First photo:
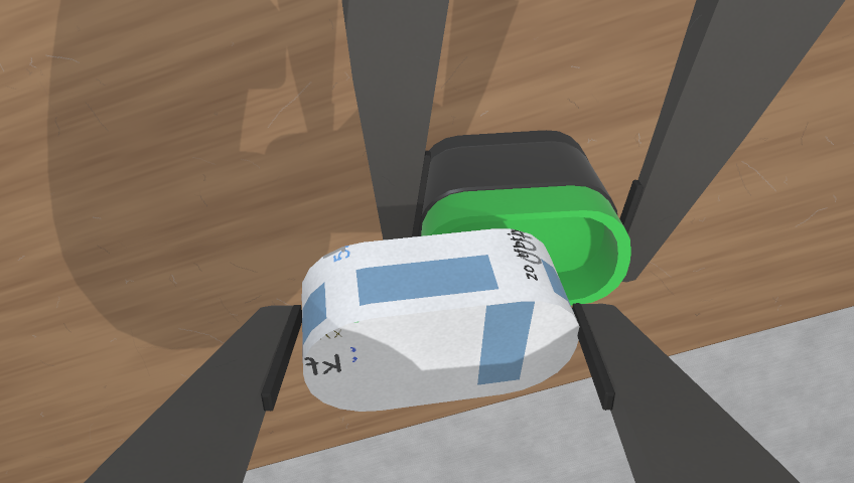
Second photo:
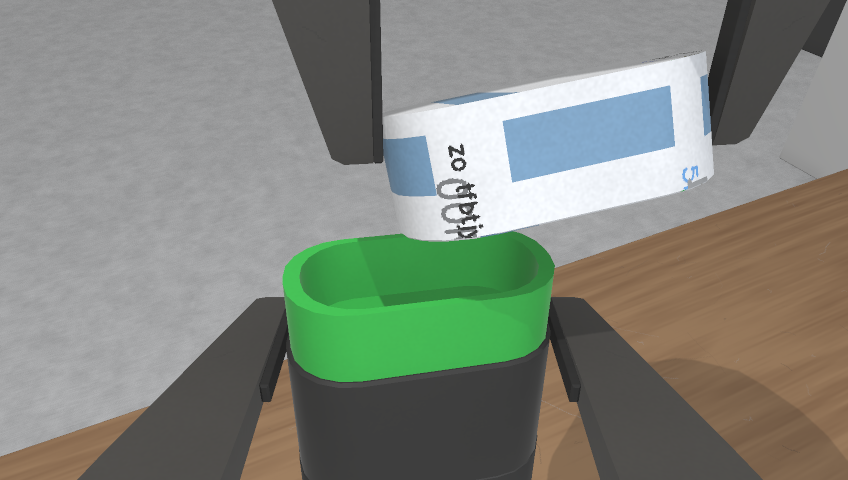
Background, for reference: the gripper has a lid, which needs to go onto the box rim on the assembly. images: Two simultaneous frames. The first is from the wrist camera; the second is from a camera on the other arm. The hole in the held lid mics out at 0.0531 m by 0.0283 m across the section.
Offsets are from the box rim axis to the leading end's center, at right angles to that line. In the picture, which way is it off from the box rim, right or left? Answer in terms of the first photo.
left
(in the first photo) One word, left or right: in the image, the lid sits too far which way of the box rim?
left
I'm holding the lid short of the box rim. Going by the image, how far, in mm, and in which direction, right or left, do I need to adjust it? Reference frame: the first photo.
23.5 mm, right
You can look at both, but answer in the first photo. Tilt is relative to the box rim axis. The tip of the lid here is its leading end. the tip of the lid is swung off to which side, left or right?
left
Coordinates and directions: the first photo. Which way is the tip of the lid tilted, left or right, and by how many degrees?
Left, 7 degrees
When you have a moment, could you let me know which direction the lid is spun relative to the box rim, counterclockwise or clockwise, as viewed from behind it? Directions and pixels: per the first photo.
Clockwise
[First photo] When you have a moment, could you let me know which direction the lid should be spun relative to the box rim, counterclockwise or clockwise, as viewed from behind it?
Counterclockwise
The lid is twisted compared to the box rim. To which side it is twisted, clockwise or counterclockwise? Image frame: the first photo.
Clockwise
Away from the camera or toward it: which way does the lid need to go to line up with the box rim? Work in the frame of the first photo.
away
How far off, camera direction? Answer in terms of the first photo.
5.3 mm too close to the camera.
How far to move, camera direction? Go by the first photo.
5.3 mm away from the camera.
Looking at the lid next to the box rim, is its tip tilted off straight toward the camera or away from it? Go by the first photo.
Its tip is tilted off toward the camera.
